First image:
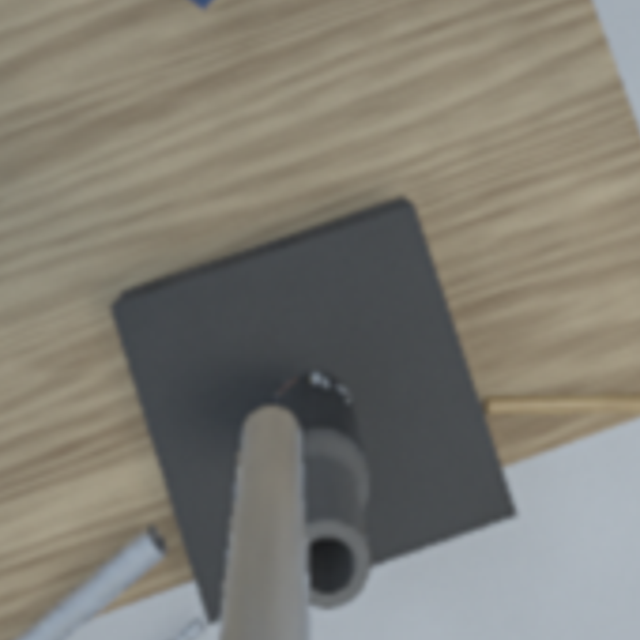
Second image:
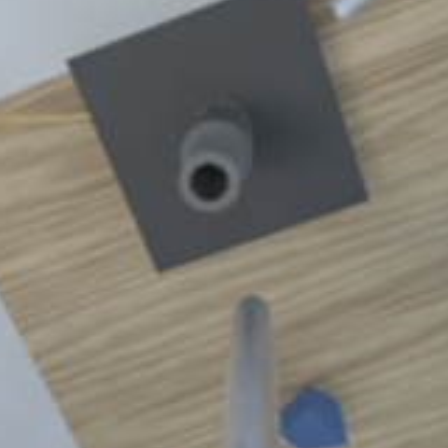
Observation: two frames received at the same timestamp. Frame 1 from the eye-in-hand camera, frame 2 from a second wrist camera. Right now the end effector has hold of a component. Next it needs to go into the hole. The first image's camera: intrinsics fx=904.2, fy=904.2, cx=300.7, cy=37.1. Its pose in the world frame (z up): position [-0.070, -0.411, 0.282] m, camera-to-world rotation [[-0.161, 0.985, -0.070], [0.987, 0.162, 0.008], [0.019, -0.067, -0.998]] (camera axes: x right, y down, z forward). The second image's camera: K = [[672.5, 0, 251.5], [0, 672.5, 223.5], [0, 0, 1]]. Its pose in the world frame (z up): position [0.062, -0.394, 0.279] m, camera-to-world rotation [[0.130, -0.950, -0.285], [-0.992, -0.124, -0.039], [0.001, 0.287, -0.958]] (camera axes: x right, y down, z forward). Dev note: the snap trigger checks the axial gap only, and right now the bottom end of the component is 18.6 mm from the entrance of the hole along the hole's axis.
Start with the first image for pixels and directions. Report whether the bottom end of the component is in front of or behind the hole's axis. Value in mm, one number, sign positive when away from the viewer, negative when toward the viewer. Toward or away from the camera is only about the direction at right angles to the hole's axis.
-31.7
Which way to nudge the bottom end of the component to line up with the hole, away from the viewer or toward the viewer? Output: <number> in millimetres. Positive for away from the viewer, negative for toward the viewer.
31.7
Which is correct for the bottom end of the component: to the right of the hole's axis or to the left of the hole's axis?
left
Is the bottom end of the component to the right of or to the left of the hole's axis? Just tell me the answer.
left
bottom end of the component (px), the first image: (271, 436)
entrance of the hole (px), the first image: (327, 565)
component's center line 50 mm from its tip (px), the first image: (266, 598)
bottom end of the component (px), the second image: (252, 314)
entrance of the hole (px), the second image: (209, 182)
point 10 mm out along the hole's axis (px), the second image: (206, 191)
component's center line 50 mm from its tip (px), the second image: (252, 418)
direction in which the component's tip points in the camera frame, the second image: [0.00, -0.27, 0.96]
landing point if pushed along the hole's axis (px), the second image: (252, 287)
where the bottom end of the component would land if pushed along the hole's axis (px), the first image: (272, 401)
